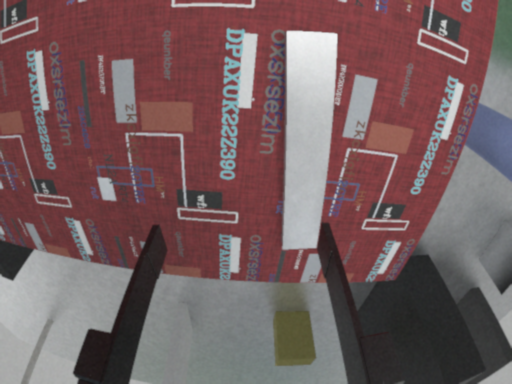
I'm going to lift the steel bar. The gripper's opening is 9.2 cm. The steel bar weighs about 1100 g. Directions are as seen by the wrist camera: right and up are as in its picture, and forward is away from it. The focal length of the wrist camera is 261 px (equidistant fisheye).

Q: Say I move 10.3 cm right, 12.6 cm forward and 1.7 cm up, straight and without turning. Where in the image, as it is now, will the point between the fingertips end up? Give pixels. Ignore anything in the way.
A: (342, 200)

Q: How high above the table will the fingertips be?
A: 0.4 cm

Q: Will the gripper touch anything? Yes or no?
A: Yes

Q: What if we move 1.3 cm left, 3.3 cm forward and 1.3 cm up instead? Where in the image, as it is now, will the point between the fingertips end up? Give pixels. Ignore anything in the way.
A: (224, 211)

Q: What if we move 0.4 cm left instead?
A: (232, 237)
